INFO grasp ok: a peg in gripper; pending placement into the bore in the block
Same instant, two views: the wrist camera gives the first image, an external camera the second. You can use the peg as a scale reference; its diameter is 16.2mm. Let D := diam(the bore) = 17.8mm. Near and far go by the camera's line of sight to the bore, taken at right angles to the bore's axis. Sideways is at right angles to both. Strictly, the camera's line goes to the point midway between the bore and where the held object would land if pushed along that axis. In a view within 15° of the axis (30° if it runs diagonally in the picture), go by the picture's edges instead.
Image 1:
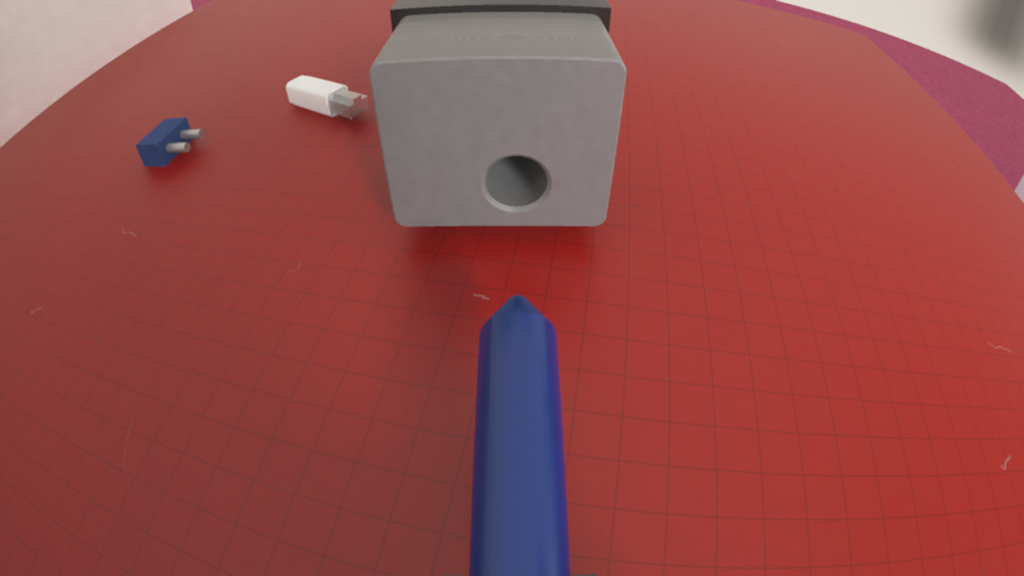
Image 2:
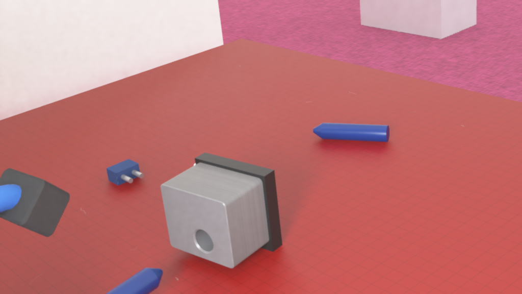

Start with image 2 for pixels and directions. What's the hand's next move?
It's lined up and straight, so slide it straight in.
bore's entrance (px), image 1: (516, 184)
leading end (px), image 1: (517, 302)
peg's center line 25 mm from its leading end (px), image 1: (518, 400)
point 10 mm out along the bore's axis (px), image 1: (516, 206)
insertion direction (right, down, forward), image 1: [0.00, -0.73, 0.68]
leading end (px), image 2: (160, 271)
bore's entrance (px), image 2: (203, 241)
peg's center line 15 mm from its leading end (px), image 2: (144, 282)
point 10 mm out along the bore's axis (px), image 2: (193, 247)
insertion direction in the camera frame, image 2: [0.62, -0.38, 0.69]
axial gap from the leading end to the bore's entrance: 43.6 mm
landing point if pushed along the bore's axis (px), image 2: (203, 242)
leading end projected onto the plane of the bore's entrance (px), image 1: (516, 186)
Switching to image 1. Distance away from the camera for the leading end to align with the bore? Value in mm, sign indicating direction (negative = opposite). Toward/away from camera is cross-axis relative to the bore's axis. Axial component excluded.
-0.6
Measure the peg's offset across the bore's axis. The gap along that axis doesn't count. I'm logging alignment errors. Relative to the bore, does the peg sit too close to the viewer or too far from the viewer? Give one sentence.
It sits too far from the viewer.
